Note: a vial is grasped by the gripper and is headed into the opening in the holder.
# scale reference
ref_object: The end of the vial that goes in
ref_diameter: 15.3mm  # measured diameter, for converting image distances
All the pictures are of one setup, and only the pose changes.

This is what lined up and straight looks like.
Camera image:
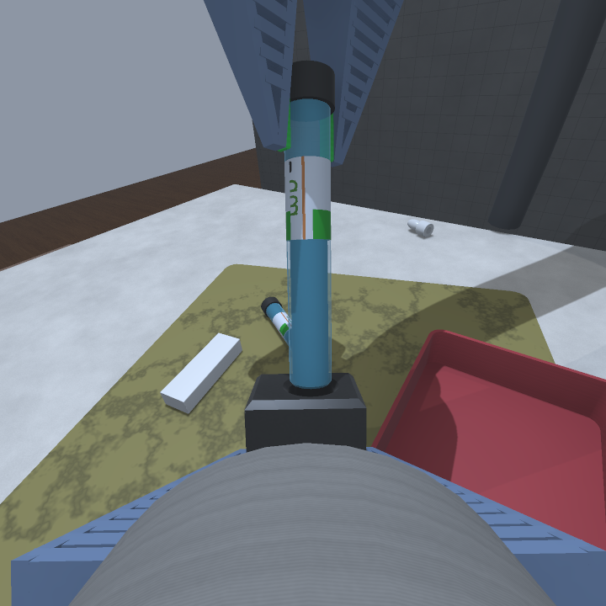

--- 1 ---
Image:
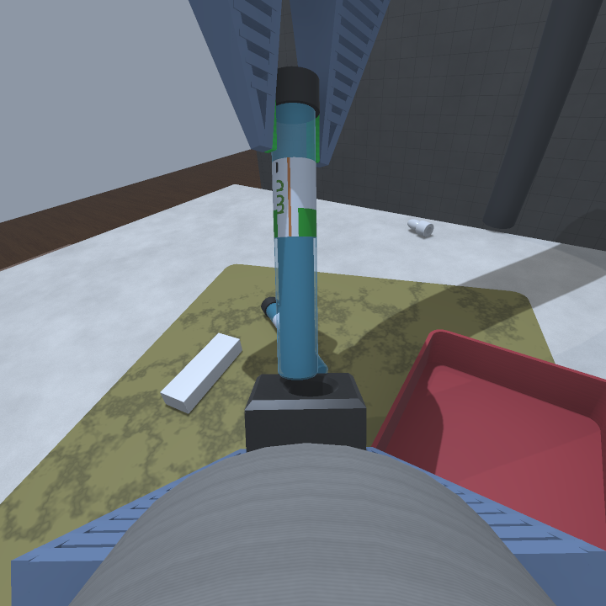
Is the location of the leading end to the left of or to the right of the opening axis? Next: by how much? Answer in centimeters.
0.46 cm left

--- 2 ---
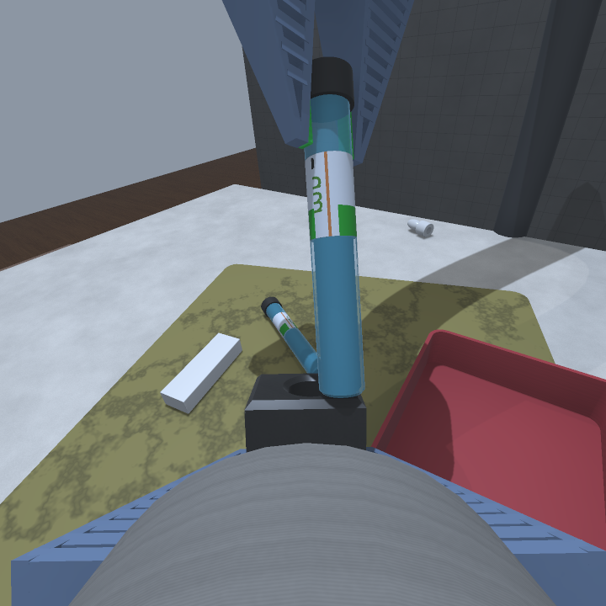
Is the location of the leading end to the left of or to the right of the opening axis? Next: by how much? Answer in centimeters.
1.09 cm right

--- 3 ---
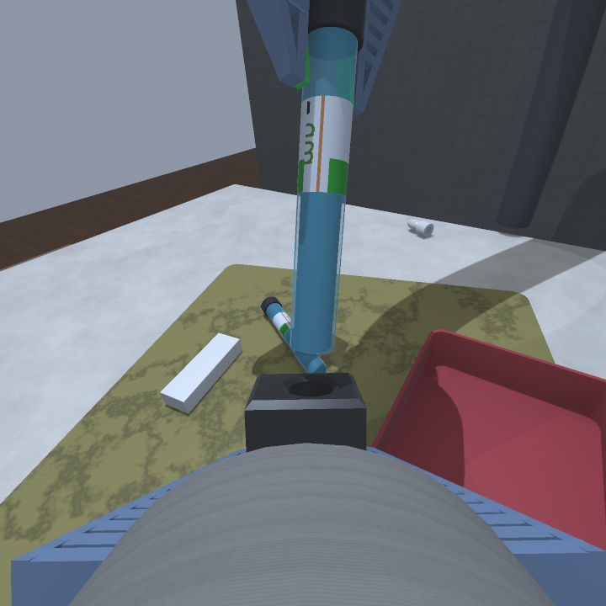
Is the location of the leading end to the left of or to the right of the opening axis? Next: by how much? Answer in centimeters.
0.06 cm right

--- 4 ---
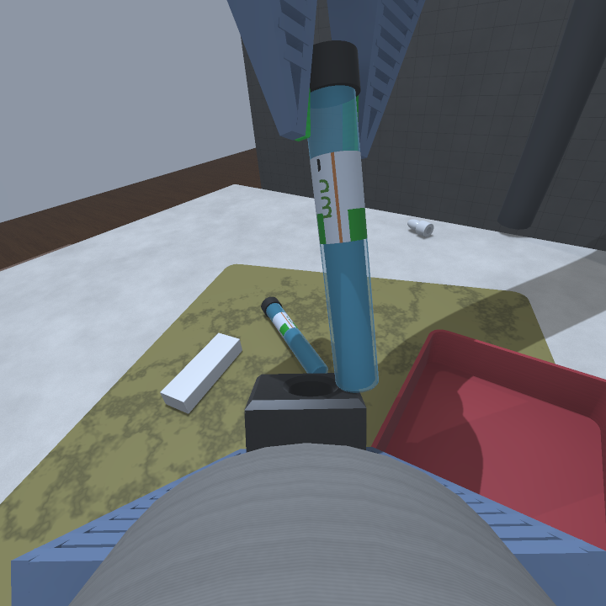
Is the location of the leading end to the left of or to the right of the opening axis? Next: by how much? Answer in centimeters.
1.67 cm right
